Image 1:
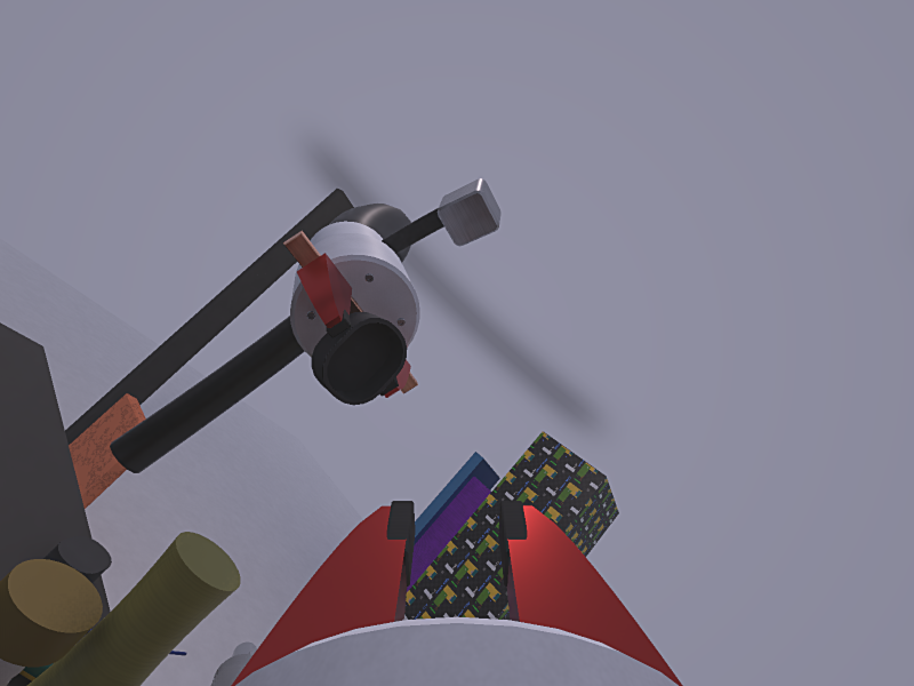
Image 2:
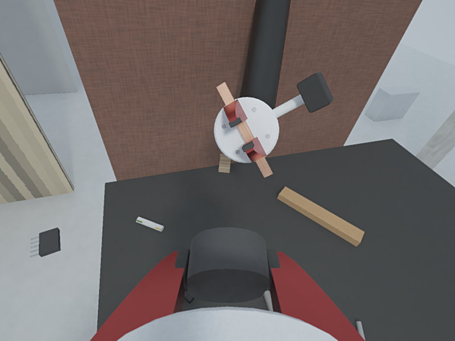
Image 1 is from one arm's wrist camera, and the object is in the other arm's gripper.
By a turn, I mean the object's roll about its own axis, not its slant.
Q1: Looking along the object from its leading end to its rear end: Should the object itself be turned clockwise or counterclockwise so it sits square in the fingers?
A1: clockwise
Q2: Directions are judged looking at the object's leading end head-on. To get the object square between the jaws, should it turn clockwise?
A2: yes
